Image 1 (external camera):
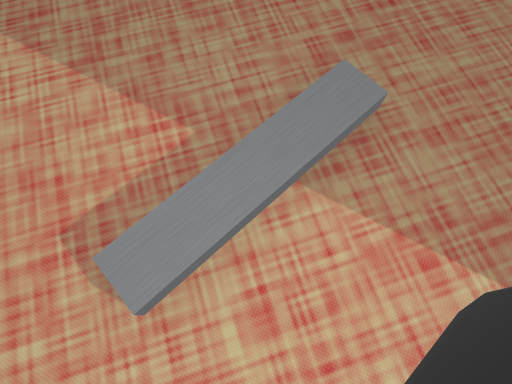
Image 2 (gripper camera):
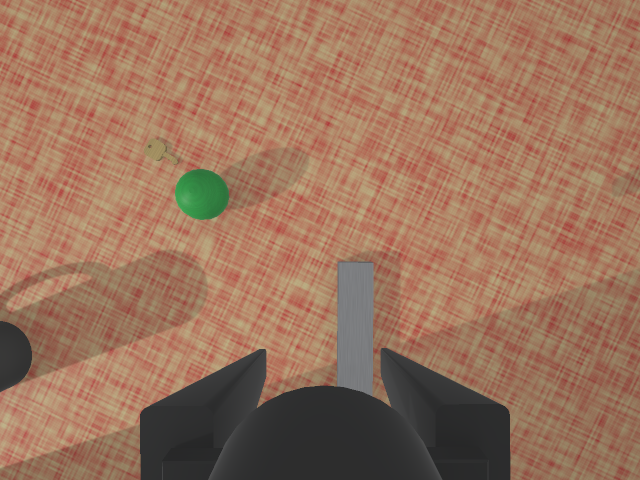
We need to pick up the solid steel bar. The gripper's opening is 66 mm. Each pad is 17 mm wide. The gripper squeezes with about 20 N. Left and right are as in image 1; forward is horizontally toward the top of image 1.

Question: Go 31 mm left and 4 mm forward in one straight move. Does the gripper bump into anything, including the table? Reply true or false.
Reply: false
